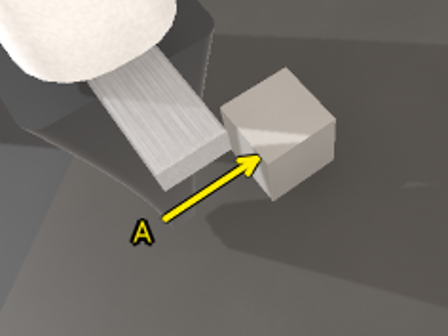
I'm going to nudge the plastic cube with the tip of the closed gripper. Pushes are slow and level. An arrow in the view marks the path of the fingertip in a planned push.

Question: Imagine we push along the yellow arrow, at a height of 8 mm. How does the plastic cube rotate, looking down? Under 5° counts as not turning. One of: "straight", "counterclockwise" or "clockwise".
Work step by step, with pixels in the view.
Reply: The push goes from (165, 218) to (256, 158).
In the view, it goes mostly right.
The center of mass is at (279, 134). Projected to the push's height, it's at (280, 142).
The push's line passes through the center of mass.
Pushing right, through the center of mass, slides it with almost no turn.
Answer: straight
